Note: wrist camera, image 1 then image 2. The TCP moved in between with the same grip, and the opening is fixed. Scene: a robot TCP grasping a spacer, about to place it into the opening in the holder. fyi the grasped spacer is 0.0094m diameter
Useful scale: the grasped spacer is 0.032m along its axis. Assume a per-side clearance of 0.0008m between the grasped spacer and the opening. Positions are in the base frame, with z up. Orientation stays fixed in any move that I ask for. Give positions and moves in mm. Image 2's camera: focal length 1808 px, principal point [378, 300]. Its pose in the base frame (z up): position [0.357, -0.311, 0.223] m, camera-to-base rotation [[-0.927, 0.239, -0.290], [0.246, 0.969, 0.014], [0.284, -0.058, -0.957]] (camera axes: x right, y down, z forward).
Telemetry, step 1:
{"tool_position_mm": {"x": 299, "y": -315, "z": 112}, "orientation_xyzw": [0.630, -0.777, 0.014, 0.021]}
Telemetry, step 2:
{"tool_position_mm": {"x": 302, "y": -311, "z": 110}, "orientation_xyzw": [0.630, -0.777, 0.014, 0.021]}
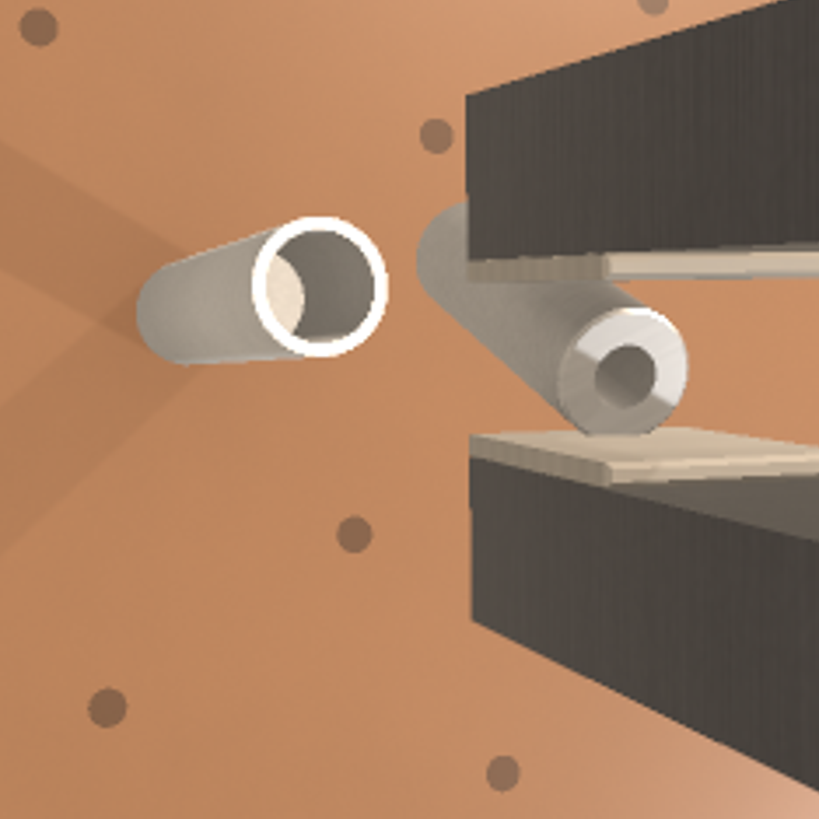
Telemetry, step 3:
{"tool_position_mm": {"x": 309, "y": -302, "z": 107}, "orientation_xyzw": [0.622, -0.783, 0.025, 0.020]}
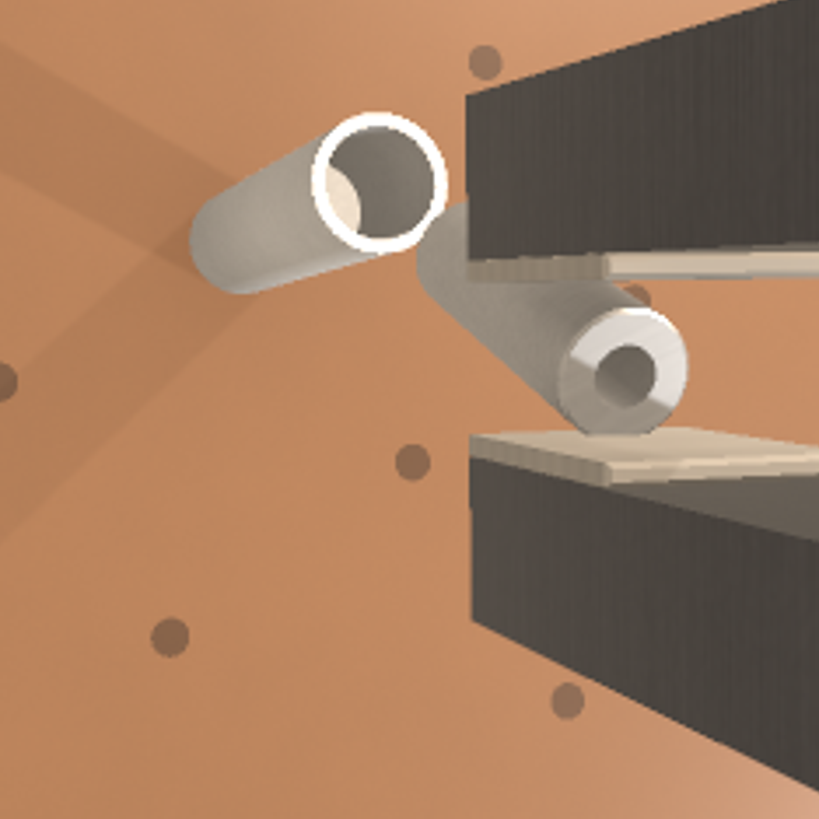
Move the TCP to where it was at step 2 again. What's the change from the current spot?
{"x": -7, "y": -9, "z": 3}
